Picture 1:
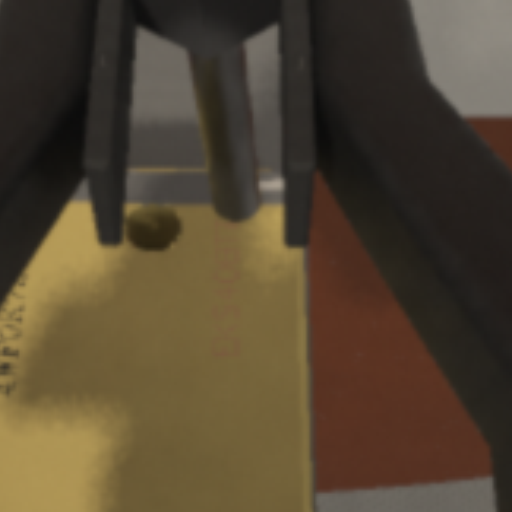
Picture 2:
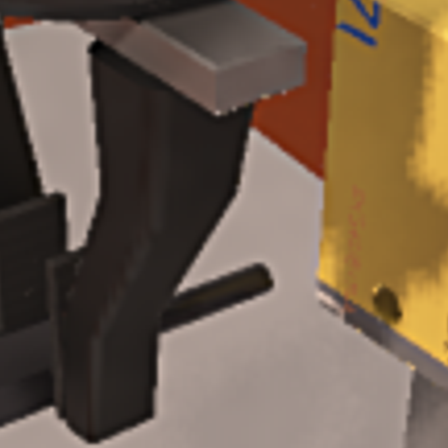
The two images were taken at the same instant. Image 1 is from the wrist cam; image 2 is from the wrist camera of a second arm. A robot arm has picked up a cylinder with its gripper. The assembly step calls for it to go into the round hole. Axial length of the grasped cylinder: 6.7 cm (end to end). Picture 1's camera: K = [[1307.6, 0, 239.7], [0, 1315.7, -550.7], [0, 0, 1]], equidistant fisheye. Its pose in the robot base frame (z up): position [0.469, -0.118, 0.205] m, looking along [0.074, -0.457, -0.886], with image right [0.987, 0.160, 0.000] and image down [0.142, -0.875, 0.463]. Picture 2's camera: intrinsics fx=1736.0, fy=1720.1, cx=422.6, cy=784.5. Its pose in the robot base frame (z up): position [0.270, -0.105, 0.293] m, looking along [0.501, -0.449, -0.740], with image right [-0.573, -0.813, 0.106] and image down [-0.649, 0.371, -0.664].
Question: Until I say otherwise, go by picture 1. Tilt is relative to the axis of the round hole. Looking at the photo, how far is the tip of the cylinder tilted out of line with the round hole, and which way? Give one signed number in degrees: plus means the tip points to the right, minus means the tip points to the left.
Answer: 3°
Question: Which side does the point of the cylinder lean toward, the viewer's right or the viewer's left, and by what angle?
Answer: The viewer's right, 3°
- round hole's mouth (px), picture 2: [386, 306]
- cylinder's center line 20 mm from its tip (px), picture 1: [225, 116]
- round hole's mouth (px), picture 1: [152, 226]
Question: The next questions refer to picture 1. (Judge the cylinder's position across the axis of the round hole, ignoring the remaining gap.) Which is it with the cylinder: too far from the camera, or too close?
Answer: Too close to the camera, 8.3 mm.
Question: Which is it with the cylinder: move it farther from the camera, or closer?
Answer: Move it farther from the camera, 8.3 mm.
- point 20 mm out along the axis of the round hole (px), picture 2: [302, 344]
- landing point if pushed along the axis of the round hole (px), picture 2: [349, 242]
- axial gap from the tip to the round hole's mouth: 20.2 mm
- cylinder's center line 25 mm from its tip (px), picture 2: [150, 320]
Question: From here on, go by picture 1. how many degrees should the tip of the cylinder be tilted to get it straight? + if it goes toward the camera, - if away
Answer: +4°
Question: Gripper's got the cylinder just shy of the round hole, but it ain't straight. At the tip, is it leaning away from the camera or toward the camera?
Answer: Away
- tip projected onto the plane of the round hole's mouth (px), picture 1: [237, 279]
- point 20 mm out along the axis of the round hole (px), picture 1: [144, 145]
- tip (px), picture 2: [262, 278]
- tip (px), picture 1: [236, 201]
